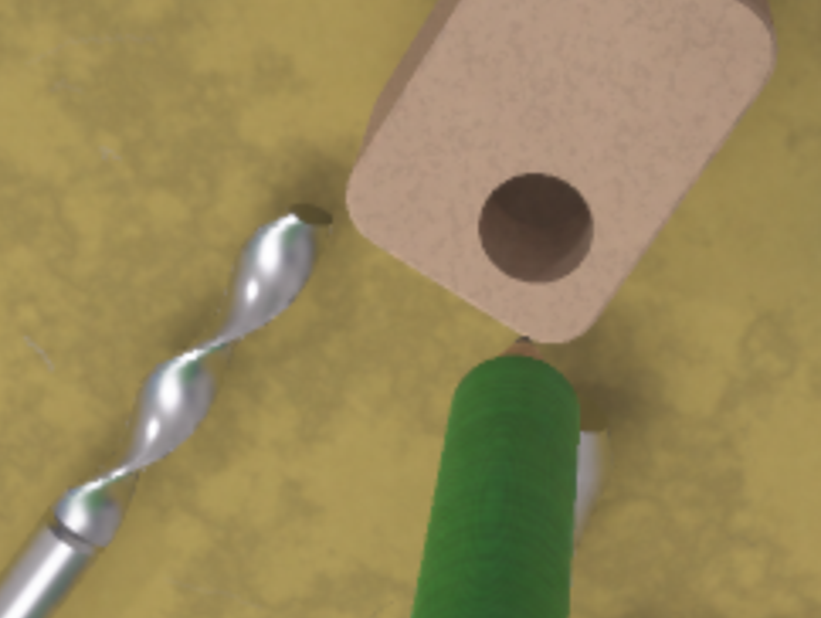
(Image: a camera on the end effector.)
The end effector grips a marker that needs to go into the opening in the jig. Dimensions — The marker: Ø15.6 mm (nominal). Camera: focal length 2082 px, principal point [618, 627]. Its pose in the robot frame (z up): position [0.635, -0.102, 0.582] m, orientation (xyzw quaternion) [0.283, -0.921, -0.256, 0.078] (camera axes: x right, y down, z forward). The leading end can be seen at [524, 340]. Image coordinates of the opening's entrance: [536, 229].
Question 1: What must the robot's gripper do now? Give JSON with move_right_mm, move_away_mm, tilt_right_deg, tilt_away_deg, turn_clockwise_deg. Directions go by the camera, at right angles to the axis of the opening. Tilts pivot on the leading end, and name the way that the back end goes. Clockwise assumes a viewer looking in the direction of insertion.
{"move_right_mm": 0.1, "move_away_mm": 0.1, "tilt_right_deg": 1, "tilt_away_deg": 0, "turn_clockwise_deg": 0}
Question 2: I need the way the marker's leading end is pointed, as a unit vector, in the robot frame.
[-0.01, 0.00, -1.00]
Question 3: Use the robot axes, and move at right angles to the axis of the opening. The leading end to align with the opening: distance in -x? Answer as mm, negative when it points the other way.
0
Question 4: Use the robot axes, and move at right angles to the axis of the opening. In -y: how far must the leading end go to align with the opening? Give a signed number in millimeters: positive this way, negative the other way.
0
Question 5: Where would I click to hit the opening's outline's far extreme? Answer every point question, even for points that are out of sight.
[531, 283]
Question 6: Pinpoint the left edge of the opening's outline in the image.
[478, 222]
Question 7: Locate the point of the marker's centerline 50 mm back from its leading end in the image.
[502, 522]
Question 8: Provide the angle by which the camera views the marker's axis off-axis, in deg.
23°
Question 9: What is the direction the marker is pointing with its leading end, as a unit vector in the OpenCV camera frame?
[0.01, -0.51, 0.86]
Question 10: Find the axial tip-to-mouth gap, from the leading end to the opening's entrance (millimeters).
41 mm
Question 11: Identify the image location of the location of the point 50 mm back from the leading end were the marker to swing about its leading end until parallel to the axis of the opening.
[506, 524]
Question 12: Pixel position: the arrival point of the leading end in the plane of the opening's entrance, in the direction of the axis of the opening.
[535, 228]
